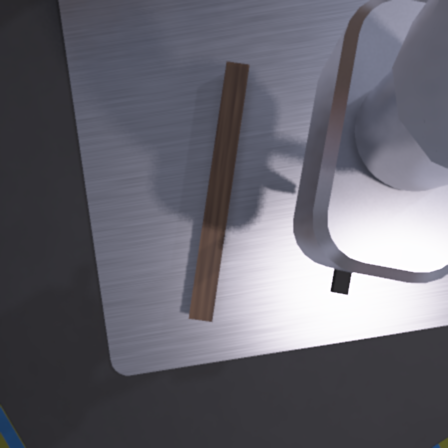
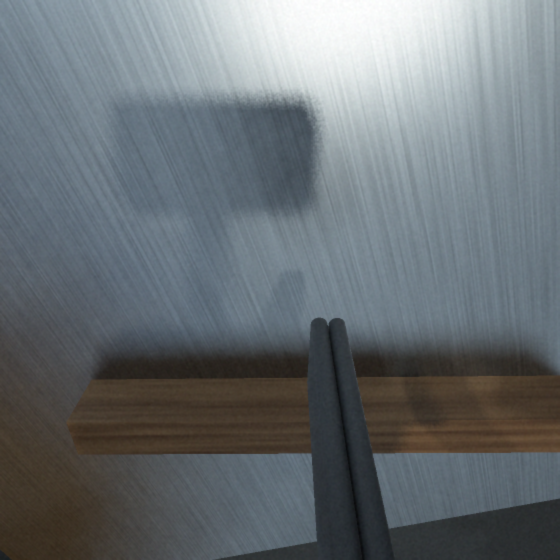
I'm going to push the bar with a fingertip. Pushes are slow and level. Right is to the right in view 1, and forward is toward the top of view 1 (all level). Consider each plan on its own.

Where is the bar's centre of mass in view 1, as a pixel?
[219, 191]

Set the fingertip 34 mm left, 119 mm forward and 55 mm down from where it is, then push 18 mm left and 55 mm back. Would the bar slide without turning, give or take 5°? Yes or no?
Yes

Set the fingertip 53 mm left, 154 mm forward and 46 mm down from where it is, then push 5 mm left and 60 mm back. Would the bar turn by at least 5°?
No

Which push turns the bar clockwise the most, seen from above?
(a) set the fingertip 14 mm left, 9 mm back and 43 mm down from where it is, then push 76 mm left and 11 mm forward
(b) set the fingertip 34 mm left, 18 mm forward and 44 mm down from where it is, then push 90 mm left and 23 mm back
(a)
